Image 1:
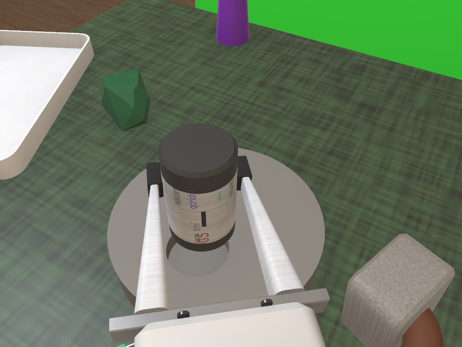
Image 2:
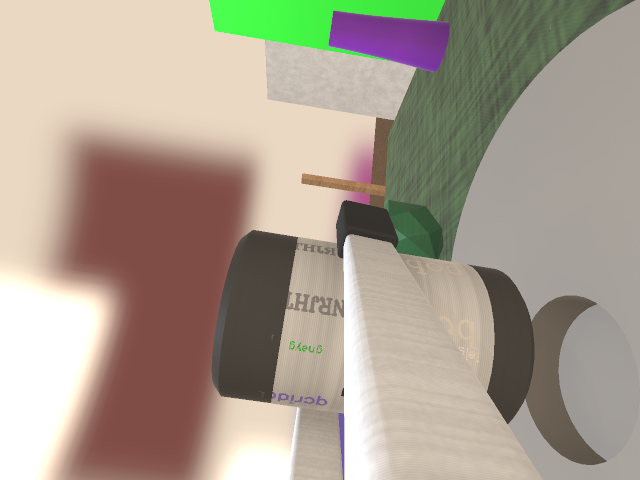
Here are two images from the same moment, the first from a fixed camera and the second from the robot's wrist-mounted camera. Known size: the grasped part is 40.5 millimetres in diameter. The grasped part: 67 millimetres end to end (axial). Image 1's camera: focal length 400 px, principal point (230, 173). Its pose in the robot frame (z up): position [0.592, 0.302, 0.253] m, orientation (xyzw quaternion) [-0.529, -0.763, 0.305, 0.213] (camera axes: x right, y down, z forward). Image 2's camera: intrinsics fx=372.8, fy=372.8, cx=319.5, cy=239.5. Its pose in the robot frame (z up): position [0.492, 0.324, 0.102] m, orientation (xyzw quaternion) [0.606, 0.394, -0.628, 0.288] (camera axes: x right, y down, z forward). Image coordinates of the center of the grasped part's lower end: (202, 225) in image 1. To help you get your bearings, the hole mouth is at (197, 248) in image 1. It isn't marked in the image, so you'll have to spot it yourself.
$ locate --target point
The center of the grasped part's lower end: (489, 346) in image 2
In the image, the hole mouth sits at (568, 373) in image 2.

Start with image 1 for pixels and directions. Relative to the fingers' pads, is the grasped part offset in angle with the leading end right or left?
right

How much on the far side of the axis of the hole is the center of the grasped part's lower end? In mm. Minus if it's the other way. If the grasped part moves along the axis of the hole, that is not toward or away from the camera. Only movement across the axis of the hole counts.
1.1
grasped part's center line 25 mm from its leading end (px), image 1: (201, 199)
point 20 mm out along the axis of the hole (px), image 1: (195, 230)
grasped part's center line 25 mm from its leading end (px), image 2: (395, 332)
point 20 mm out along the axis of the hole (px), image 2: (495, 363)
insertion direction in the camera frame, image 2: [0.99, 0.15, 0.04]
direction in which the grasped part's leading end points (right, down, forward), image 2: [0.99, 0.16, 0.05]
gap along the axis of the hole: 23.0 mm
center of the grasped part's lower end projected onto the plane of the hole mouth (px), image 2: (574, 358)
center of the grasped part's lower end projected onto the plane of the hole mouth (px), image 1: (204, 246)
